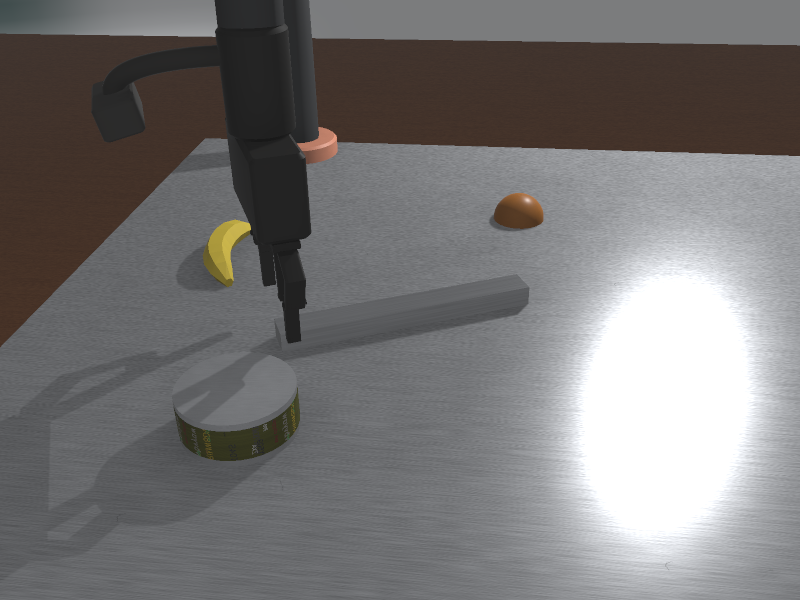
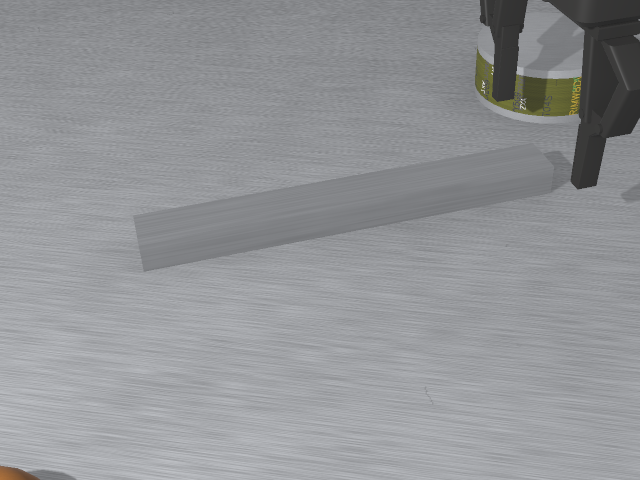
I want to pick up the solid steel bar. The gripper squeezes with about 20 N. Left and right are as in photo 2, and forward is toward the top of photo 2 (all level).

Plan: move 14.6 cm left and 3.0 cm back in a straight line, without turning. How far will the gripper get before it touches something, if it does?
All the way
